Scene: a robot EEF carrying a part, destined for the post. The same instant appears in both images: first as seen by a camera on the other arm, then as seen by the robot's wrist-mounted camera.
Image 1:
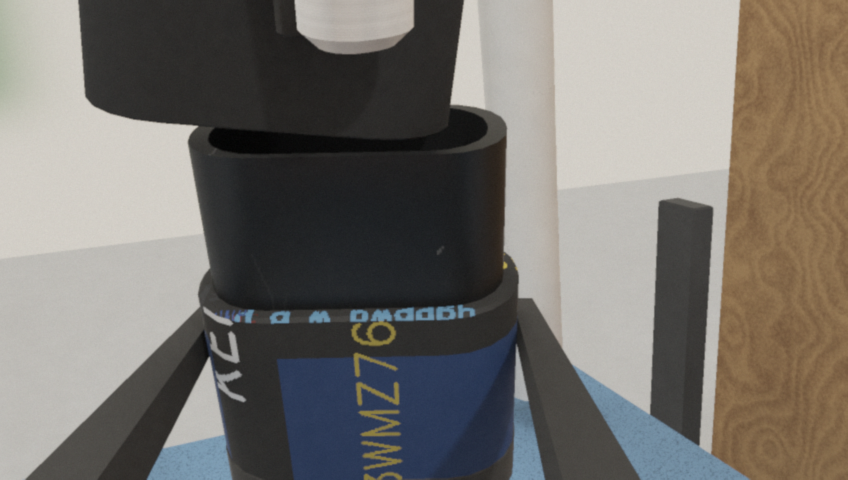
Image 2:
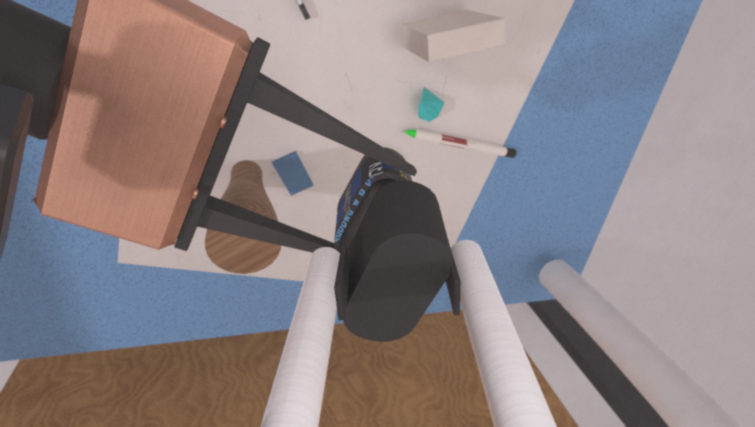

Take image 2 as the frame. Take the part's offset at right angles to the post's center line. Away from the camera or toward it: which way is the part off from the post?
toward

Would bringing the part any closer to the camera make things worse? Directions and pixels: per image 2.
Yes

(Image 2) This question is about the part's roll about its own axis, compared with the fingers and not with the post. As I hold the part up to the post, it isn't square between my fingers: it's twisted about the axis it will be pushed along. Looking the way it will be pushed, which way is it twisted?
Clockwise

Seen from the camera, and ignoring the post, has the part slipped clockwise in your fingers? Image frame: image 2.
Yes

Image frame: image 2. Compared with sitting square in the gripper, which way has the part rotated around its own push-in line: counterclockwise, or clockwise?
It has rotated clockwise, by 26 degrees.

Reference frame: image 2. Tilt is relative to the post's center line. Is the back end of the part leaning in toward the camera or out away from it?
away

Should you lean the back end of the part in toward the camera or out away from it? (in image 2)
toward

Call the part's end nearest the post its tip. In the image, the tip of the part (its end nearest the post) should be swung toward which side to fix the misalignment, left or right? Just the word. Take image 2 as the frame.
left

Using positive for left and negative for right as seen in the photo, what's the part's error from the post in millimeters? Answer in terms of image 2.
-6.5 mm

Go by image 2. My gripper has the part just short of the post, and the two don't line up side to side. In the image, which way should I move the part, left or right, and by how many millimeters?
Left, 6.5 mm

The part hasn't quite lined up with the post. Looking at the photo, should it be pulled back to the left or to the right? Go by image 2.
It should be pulled back to the left.

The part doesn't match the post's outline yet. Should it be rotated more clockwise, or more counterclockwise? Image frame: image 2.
It should be rotated more clockwise.

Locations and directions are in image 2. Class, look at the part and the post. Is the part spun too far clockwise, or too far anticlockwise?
anticlockwise
